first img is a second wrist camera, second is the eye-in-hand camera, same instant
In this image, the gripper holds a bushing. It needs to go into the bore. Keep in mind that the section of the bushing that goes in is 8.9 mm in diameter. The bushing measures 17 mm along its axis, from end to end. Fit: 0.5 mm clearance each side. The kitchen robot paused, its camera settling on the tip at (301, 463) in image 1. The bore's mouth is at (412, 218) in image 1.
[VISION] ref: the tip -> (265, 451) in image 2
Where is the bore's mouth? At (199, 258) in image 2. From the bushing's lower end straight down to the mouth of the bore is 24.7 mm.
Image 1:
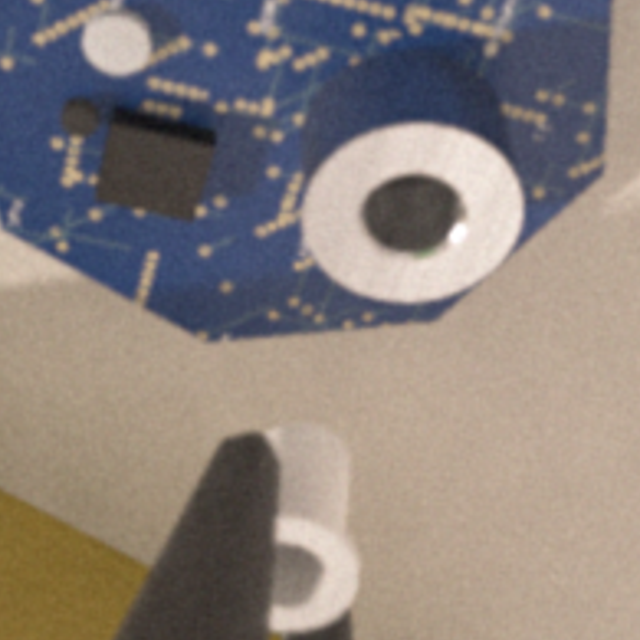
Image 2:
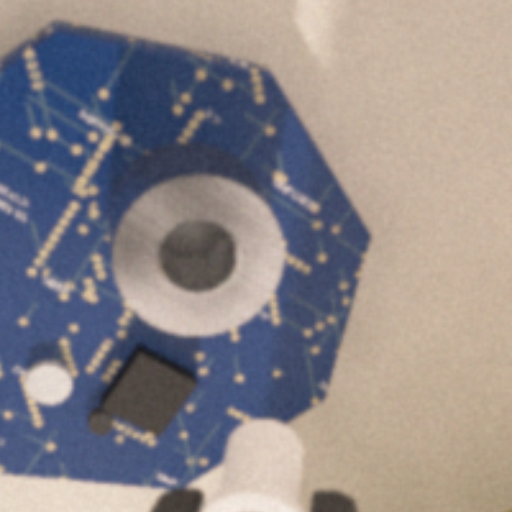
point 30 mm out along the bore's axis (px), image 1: (438, 438)
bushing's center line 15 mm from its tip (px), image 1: (287, 564)
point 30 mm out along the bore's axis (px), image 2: (233, 373)
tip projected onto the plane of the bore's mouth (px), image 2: (234, 352)
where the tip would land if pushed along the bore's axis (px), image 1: (295, 285)

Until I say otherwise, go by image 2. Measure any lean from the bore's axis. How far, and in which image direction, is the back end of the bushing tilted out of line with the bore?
14.2° to the left

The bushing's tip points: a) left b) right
b

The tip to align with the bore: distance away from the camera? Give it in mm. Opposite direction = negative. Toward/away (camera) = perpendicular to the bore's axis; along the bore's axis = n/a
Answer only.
-14

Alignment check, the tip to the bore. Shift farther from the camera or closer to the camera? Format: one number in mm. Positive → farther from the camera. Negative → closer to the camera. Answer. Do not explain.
-14

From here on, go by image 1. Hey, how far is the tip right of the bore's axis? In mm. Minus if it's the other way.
-12
